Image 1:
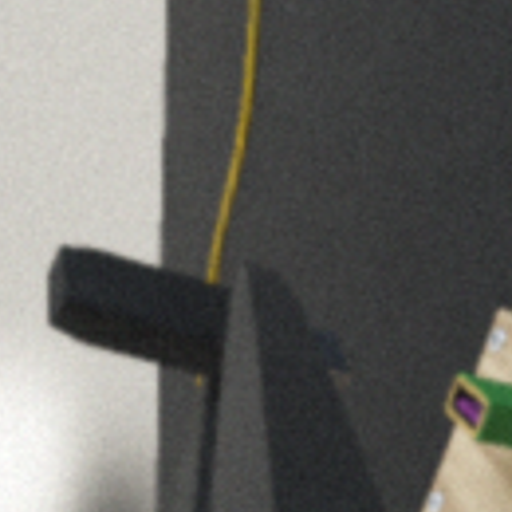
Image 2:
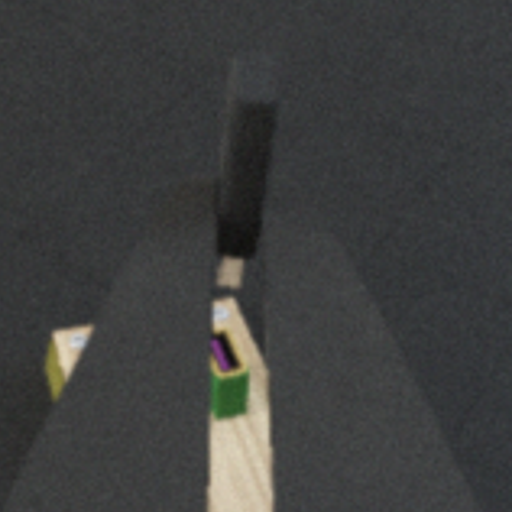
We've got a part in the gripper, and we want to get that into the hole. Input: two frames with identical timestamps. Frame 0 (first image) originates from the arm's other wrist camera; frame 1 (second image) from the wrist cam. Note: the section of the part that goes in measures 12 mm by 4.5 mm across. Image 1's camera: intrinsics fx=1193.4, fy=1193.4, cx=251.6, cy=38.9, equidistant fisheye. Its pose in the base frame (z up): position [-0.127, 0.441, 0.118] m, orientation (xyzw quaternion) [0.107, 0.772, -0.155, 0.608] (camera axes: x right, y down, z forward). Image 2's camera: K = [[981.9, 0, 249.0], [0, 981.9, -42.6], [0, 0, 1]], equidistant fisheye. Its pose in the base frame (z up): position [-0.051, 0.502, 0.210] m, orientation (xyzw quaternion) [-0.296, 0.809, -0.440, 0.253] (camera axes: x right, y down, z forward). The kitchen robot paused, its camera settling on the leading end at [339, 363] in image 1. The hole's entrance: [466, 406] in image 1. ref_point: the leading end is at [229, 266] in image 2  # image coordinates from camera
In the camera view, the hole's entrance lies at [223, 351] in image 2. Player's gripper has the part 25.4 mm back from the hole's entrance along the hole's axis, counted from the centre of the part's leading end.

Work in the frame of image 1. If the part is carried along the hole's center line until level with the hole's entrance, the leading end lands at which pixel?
[465, 392]
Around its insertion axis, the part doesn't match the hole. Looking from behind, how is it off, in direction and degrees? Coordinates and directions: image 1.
Clockwise by 18°
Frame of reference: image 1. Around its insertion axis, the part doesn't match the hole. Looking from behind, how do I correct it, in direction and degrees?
Counter-clockwise by 18°
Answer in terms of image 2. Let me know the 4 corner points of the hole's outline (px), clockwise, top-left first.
[204, 334], [225, 330], [242, 368], [220, 373]
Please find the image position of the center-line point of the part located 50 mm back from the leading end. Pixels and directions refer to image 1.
[68, 288]
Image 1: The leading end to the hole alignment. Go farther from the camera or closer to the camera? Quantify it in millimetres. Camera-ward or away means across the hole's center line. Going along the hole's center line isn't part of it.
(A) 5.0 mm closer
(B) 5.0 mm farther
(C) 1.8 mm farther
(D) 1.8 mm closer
D
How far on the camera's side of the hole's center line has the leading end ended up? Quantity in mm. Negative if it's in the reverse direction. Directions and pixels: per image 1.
-1.8
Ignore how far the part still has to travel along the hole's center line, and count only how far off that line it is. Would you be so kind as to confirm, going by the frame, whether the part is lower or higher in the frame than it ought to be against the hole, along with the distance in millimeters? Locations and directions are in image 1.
Higher, 2.4 mm
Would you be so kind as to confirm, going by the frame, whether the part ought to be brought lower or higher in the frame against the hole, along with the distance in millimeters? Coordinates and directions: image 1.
Lower, 2.4 mm
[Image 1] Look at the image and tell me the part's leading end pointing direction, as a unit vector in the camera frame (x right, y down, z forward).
[0.89, 0.33, 0.31]
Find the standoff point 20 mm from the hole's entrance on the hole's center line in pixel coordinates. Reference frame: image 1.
[367, 384]
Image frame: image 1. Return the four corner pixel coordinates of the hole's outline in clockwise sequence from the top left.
[458, 380], [485, 405], [474, 432], [449, 406]
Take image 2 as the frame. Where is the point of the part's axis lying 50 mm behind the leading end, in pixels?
[254, 85]
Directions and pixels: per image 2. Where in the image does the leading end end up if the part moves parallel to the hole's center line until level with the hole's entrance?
[227, 342]
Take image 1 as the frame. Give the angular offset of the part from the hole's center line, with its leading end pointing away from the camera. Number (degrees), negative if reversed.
+6
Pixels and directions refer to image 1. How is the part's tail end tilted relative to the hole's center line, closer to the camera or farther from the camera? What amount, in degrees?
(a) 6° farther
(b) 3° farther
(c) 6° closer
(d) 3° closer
c
